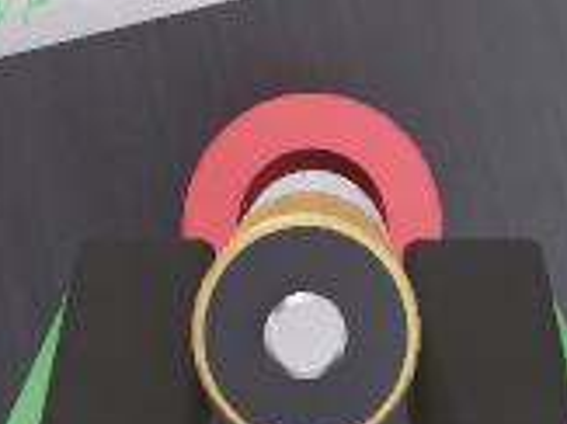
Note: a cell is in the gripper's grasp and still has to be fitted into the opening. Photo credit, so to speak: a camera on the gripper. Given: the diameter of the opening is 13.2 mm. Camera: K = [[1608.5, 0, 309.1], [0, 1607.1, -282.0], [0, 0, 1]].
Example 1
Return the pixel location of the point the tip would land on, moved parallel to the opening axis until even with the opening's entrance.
[312, 220]
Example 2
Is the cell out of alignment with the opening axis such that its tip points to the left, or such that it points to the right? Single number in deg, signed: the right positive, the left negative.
1
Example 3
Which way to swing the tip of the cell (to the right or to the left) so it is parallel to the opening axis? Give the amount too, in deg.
Left, 1°
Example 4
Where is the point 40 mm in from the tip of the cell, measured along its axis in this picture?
[306, 320]
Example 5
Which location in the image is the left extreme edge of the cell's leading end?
[244, 245]
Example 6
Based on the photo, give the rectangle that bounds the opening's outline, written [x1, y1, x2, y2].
[236, 148, 387, 306]
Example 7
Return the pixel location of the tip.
[313, 245]
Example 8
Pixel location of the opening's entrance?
[312, 226]
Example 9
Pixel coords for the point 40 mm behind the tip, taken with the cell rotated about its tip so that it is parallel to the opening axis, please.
[315, 321]
